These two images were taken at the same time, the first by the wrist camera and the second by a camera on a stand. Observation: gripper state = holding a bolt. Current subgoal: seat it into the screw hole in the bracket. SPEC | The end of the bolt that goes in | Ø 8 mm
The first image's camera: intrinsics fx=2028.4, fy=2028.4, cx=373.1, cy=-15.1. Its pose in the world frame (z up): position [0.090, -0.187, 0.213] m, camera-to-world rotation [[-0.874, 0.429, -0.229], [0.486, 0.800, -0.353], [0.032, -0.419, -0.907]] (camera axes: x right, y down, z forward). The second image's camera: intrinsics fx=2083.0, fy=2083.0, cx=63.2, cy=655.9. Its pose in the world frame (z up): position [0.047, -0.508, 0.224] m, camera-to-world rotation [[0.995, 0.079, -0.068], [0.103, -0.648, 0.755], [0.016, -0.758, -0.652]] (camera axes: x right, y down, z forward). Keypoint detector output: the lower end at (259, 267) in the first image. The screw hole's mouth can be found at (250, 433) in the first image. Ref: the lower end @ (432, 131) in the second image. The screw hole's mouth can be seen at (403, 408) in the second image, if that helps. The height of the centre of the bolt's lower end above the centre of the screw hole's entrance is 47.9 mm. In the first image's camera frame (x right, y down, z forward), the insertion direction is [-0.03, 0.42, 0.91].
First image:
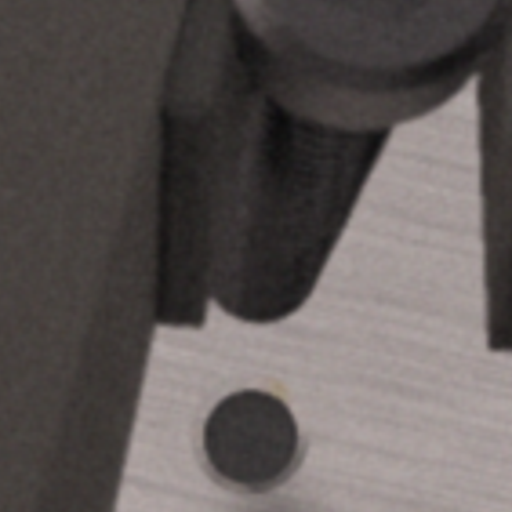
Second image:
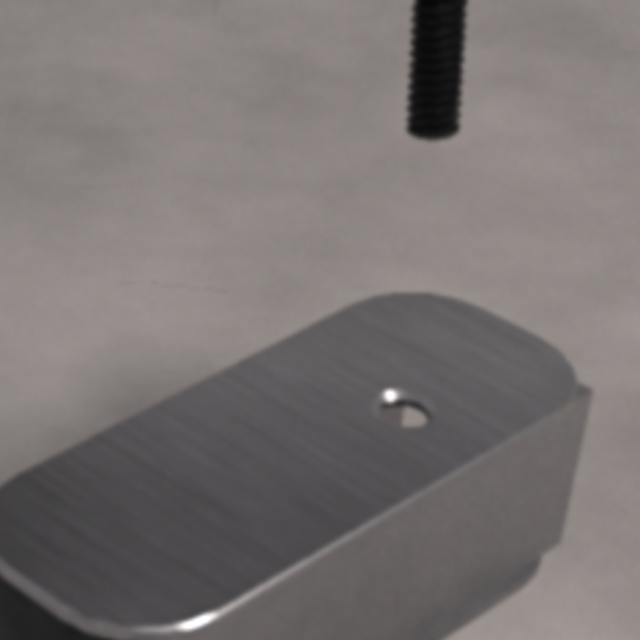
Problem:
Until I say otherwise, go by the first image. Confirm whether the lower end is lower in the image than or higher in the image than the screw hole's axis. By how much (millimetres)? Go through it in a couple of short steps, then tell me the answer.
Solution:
Lower end at (259, 267), screw hole at (250, 433)
Gap along the axis ≈ 47.9 mm
Pushed straight in, it lands at (269, 429)
Its miss has a component of 4.5 px toward the top of the picture
Scale that way ≈ 11.51 px/mm
Offset = 4.5 / 11.51 = 0.4 mm
Answer: higher, 0.4 mm
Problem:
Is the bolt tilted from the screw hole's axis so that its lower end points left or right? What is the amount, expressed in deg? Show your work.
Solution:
Lower end at (259, 267)
30 mm back along its center line: (310, 126)
If it were straight, that would be at (248, 98)
The difference has a component of 62.7 px right
At about 19.23 px/mm, that's 62.7 / 19.23 = 3.3 mm
Its back end leans asin(3.3 / 30) = 6° that way, so its lower end points left
Answer: left, 6°
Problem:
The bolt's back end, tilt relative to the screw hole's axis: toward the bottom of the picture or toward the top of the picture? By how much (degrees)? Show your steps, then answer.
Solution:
Lower end at (259, 267)
30 mm back along its center line: (310, 126)
If it were straight, that would be at (248, 98)
The difference has a component of 25.4 px toward the bottom of the picture
At about 17.95 px/mm, that's 25.4 / 17.95 = 1.4 mm
Its back end leans asin(1.4 / 30) = 3° that way, so its lower end points toward the top of the picture
Answer: down, 3°
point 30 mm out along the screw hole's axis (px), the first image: (241, 344)
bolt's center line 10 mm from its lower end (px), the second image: (436, 64)
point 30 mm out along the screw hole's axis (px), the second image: (428, 242)
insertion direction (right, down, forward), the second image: [-0.02, 0.76, 0.65]
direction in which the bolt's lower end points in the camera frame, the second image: [0.05, 0.82, 0.57]
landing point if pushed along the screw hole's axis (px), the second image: (393, 406)
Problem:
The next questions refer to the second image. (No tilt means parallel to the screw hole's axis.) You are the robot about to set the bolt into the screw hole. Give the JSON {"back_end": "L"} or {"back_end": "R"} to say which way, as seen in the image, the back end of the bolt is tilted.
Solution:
{"back_end": "L"}
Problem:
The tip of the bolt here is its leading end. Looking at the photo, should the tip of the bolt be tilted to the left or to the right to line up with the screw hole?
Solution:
To the left.
